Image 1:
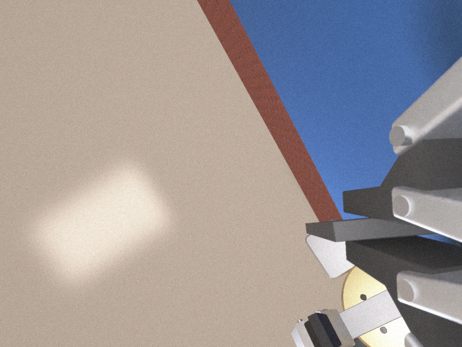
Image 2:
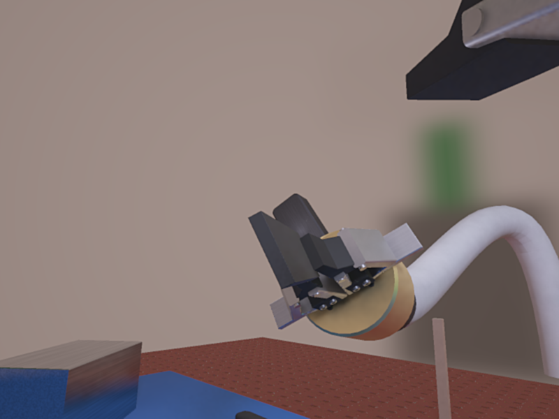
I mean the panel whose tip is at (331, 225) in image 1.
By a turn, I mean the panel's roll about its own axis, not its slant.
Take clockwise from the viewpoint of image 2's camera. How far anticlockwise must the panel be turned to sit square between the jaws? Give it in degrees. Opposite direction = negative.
+4

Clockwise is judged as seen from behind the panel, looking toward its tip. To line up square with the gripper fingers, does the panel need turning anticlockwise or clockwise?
clockwise
